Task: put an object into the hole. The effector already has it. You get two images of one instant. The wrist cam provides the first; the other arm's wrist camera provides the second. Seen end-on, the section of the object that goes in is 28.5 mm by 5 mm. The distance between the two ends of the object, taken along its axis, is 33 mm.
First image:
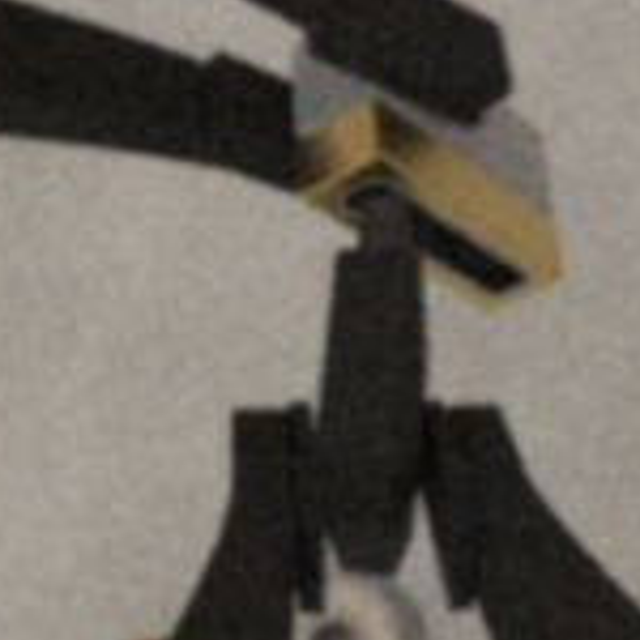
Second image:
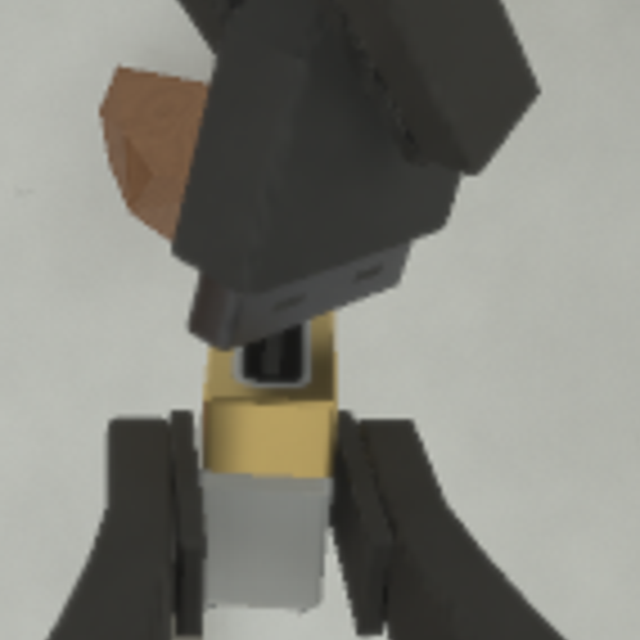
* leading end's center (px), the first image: (392, 256)
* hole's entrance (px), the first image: (440, 241)
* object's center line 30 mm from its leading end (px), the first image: (365, 521)
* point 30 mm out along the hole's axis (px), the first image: (465, 485)
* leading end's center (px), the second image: (300, 305)
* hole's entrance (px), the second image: (274, 310)
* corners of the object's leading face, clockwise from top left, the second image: (179, 328), (364, 263), (403, 285), (223, 355)
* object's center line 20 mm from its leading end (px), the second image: (357, 104)
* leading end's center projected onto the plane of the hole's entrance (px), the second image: (297, 341)
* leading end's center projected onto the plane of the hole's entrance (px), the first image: (389, 228)
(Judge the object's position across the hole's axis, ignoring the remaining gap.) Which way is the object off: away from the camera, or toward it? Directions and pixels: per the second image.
toward
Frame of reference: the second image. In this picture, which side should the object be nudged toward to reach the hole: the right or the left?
It should be nudged toward the left.
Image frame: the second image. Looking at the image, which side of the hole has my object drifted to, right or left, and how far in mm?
Right, 2.4 mm
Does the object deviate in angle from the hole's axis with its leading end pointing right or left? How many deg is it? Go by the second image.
left, 12°
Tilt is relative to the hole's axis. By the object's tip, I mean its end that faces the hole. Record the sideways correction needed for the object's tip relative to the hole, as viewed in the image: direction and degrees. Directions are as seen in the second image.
Right, 12°
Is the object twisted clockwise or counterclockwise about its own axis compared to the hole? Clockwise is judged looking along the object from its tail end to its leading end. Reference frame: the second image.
clockwise
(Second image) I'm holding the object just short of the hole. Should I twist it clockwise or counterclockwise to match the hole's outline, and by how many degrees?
Counterclockwise, 37 degrees.
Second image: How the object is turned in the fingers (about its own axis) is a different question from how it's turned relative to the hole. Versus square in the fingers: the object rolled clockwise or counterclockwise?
counterclockwise
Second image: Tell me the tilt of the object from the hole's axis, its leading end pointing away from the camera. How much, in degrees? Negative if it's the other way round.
0
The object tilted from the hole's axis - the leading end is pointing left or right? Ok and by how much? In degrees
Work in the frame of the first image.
right, 10°
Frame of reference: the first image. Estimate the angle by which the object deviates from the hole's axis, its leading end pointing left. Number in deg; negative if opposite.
-10
